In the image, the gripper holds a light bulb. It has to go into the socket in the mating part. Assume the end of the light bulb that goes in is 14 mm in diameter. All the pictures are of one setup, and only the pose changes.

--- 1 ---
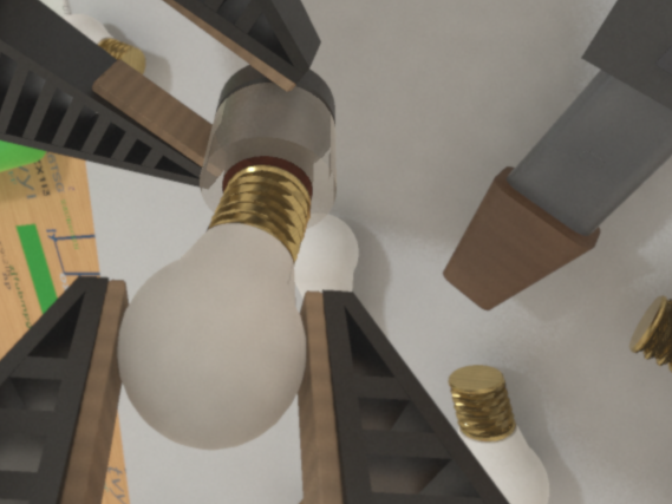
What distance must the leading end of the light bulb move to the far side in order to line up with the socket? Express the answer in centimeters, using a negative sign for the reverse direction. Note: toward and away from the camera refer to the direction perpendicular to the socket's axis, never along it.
0.19

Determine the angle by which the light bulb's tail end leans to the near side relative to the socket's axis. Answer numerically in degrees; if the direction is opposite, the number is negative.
3

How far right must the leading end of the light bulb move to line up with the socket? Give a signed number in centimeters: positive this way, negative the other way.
-0.06
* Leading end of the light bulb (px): [269, 198]
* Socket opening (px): [266, 190]
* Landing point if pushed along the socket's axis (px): [271, 182]
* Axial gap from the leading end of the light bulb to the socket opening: 0.36 cm

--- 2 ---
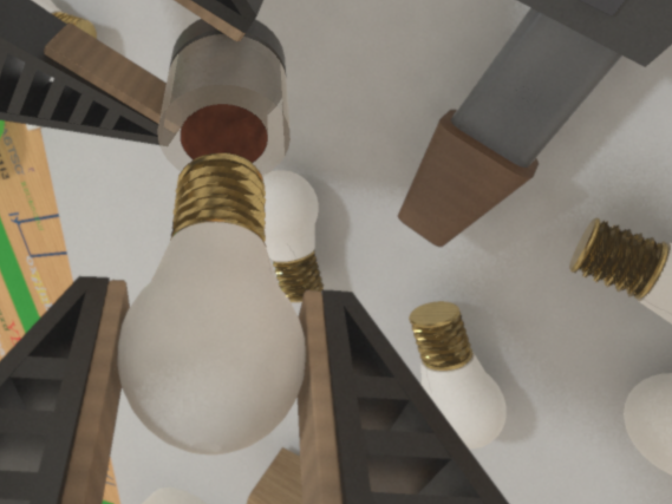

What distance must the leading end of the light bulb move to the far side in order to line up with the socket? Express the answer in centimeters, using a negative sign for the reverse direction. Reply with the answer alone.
0.02

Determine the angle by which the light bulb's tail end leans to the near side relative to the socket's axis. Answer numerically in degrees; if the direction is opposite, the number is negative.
0

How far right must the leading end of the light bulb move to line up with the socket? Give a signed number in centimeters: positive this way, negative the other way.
0.00
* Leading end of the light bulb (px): [221, 183]
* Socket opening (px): [223, 139]
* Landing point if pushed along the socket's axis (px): [223, 138]
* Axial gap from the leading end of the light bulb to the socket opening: 1.07 cm

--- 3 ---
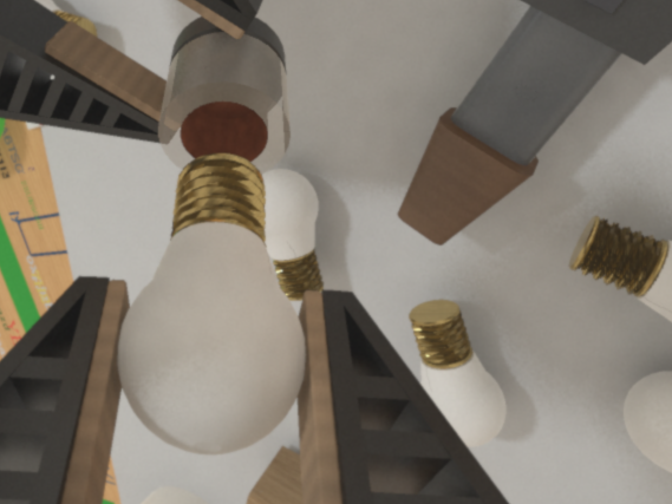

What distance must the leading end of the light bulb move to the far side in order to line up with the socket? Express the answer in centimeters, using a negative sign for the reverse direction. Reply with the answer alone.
0.00

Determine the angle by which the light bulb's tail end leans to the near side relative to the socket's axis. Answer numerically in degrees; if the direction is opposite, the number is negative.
0

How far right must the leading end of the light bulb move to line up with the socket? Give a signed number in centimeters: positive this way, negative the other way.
0.00
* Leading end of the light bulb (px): [221, 183]
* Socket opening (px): [224, 136]
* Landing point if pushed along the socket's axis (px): [224, 136]
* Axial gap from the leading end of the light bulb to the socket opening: 1.12 cm

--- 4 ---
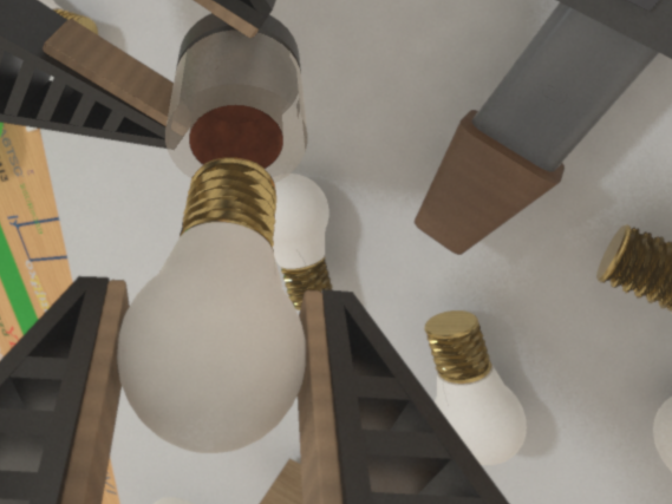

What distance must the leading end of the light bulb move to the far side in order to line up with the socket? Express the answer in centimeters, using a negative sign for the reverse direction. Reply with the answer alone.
-0.48

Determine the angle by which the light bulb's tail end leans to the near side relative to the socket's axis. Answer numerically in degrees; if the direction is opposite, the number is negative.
3

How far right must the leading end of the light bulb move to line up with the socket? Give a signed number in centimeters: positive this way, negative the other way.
0.01
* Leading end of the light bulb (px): [233, 188]
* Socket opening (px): [236, 142]
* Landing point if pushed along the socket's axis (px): [234, 164]
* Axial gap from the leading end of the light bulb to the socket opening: 0.55 cm

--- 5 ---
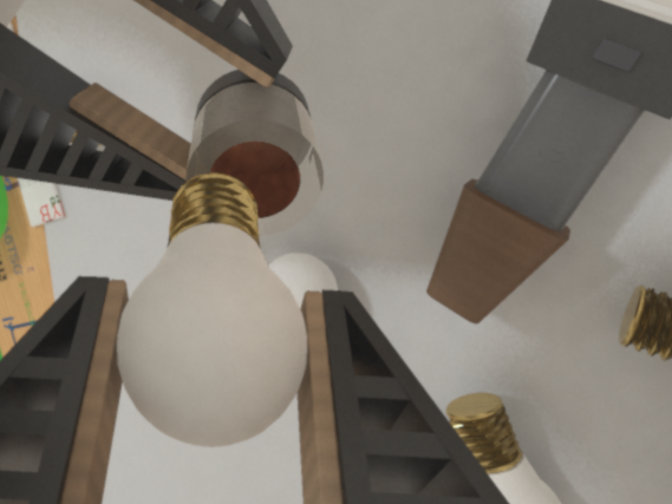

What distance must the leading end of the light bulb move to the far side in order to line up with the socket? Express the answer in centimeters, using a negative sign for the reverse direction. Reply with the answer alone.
-0.31

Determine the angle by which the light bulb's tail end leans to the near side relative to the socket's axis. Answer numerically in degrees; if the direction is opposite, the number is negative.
0

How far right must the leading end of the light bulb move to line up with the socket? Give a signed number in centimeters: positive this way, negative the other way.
0.65
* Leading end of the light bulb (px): [214, 206]
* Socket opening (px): [254, 181]
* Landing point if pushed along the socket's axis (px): [215, 196]
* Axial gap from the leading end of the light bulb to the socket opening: 0.31 cm

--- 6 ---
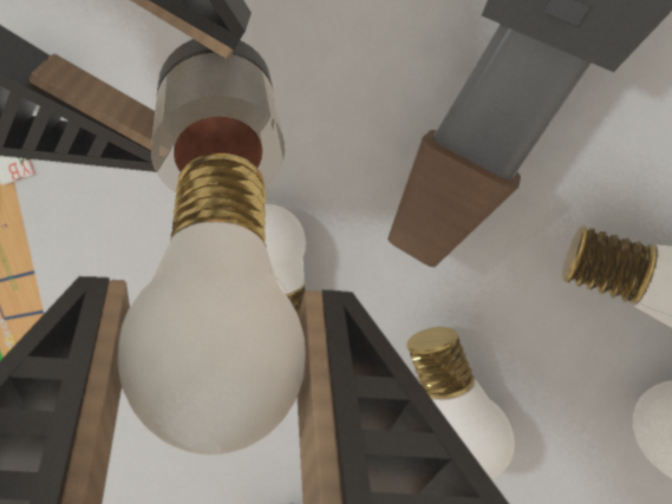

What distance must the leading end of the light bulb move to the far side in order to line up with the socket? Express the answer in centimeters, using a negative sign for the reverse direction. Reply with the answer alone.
0.03

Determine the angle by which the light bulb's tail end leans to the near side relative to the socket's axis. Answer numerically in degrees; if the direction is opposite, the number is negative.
-6

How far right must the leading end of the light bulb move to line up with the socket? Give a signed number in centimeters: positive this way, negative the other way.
-0.03
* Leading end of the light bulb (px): [221, 183]
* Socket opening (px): [218, 154]
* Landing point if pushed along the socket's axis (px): [219, 152]
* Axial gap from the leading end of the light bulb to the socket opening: 0.81 cm

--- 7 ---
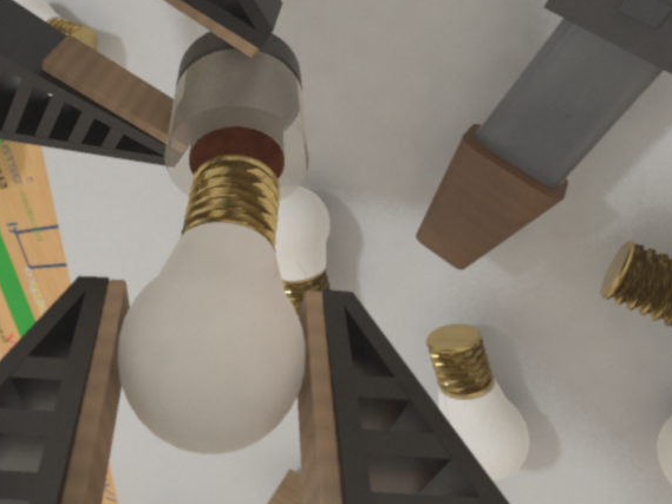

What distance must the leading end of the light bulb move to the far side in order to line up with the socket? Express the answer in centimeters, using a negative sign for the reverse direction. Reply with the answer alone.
-0.23

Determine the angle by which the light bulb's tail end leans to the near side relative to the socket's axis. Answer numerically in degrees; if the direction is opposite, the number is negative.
0

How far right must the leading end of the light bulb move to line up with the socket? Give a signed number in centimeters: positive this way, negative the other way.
-0.01
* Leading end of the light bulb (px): [236, 184]
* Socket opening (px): [236, 163]
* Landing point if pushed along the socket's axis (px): [236, 173]
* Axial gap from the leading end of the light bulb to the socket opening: 0.24 cm

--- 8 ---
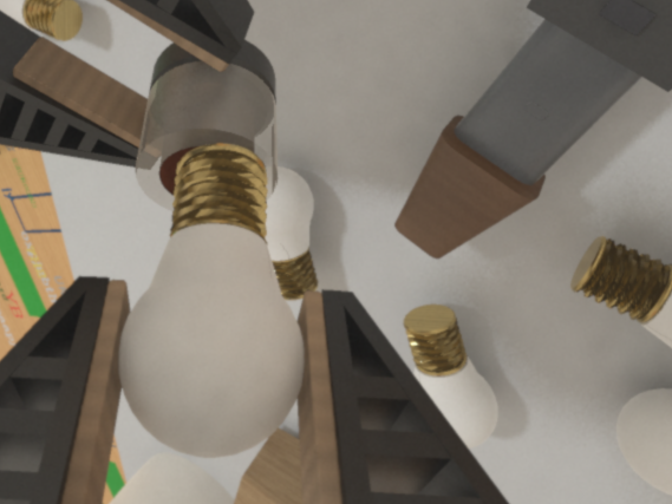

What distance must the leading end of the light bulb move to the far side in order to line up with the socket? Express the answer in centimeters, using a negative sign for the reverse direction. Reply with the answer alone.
0.35

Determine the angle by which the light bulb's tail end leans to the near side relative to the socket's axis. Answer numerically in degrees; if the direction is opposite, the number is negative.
-2

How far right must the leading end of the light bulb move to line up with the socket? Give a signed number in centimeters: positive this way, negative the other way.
-0.24
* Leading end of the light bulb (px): [222, 170]
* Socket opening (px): [206, 178]
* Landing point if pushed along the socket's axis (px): [222, 165]
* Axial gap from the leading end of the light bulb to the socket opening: 0.10 cm
